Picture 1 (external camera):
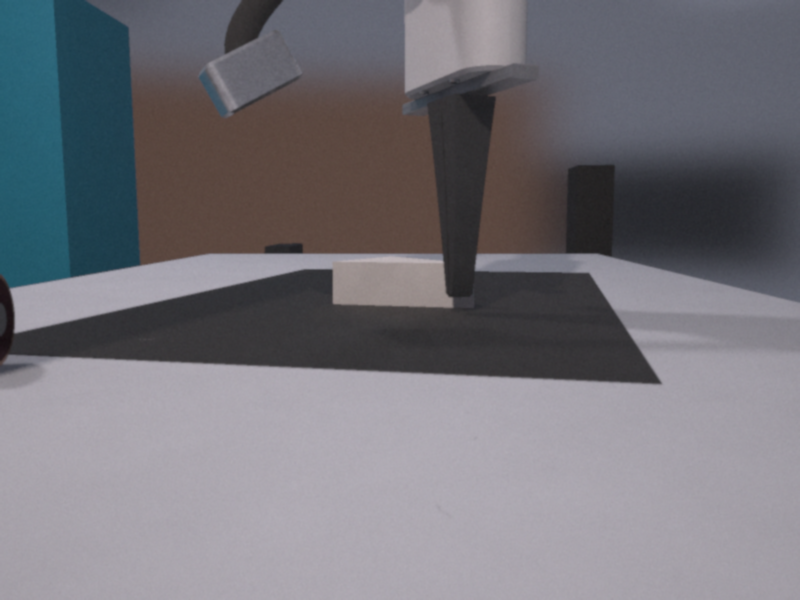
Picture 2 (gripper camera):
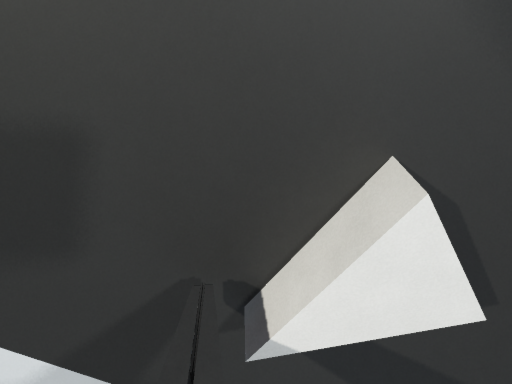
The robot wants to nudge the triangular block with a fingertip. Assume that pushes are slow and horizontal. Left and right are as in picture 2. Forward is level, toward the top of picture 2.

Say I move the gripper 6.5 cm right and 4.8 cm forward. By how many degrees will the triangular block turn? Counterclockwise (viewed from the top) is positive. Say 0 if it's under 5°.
-12

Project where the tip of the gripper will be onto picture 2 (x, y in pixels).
[413, 169]

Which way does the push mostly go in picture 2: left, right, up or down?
right
